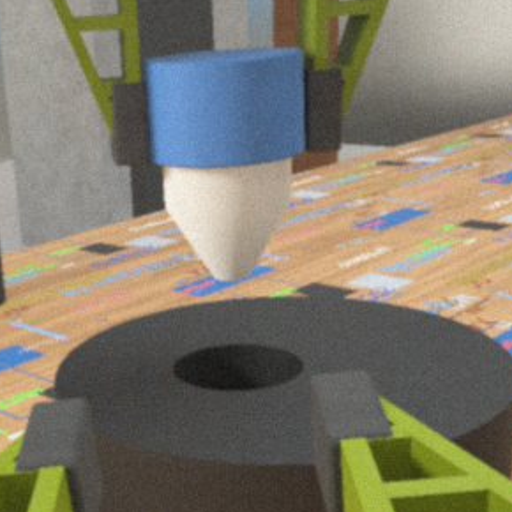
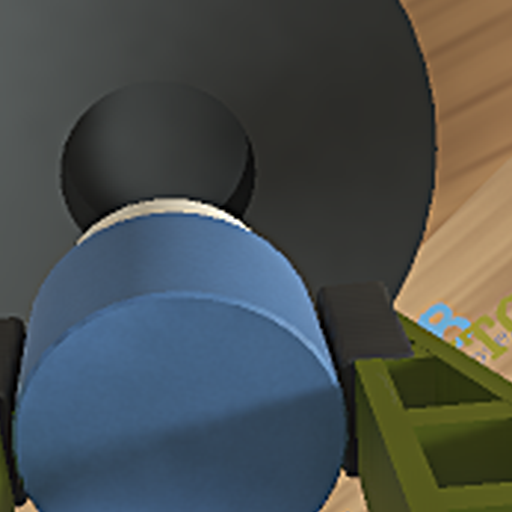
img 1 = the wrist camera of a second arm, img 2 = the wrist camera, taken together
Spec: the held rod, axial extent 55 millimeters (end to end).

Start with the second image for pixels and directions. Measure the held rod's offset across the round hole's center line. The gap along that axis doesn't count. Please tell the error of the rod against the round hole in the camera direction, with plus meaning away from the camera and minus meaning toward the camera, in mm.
+4 mm
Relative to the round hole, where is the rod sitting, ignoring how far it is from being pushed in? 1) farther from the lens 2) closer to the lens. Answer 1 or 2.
1
